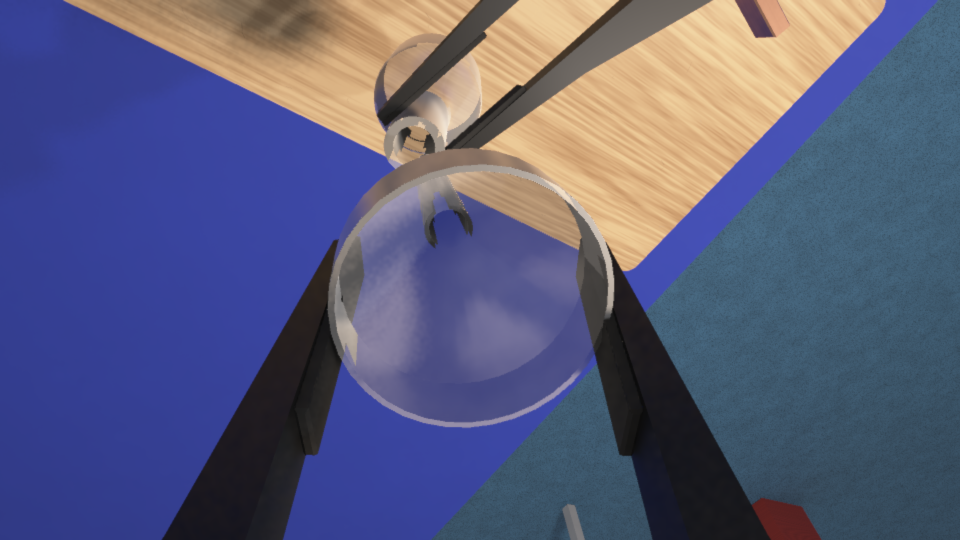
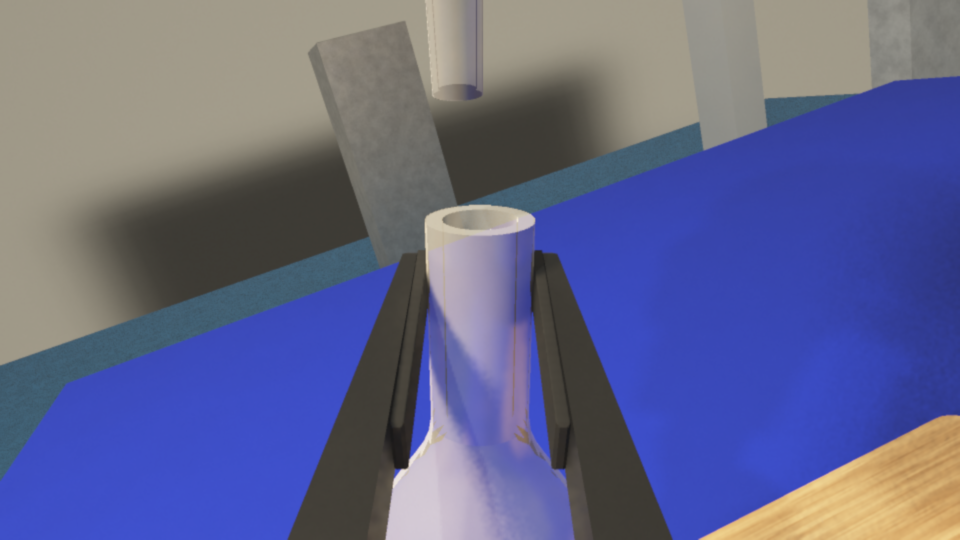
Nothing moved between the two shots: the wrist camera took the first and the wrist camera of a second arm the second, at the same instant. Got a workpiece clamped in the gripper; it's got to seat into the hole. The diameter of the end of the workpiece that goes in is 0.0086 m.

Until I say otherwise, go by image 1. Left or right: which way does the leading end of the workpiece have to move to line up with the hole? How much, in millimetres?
4.7 mm left
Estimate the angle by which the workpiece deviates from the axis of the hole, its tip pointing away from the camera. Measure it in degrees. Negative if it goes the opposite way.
7.2
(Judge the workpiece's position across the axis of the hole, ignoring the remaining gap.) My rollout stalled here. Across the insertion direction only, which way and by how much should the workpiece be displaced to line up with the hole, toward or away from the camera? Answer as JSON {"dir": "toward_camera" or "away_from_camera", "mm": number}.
{"dir": "away_from_camera", "mm": 1.4}
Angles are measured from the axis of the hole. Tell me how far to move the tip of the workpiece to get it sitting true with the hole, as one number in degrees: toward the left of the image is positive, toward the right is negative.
-6.4°
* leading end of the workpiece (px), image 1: (427, 167)
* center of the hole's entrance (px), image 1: (414, 146)
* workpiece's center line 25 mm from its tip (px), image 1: (436, 193)
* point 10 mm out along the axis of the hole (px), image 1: (411, 157)
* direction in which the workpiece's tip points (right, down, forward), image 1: [-0.15, -0.37, 0.91]
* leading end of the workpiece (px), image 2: (457, 94)
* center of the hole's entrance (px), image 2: (480, 219)
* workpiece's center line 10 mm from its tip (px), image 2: (455, 15)
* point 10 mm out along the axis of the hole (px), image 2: (480, 153)
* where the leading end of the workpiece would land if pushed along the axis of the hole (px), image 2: (459, 226)
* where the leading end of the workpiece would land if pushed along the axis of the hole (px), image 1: (431, 146)
